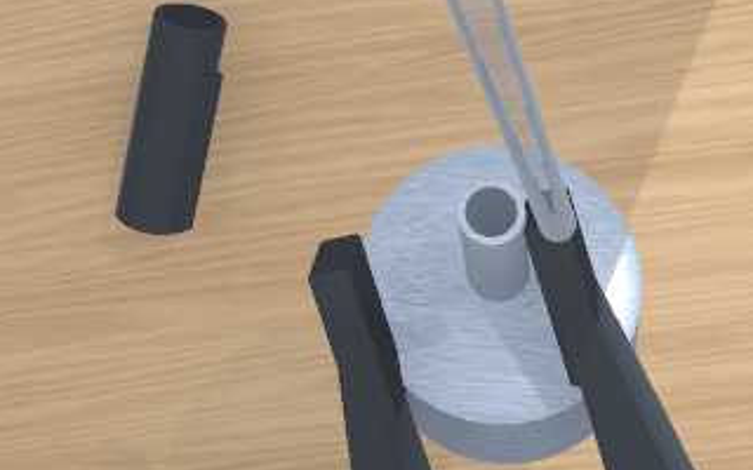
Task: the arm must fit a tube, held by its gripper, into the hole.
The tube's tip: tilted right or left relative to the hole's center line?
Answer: right

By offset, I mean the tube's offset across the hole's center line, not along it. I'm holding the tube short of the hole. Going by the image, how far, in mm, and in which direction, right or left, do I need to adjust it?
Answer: 10.4 mm, left

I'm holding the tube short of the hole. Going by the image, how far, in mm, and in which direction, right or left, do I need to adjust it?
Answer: 10.4 mm, left

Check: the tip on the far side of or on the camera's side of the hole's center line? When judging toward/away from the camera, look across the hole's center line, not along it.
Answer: camera's side

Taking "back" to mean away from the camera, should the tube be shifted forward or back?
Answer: back

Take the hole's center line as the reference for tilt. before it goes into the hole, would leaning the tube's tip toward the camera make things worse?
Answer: no

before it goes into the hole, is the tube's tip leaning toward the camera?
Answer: no
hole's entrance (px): [491, 211]
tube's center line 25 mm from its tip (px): [541, 181]
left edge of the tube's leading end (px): [539, 224]
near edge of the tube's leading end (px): [559, 242]
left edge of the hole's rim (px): [465, 213]
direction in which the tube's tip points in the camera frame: [0.20, 0.45, 0.87]
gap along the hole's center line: 20.7 mm
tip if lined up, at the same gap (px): [485, 166]
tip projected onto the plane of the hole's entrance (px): [558, 266]
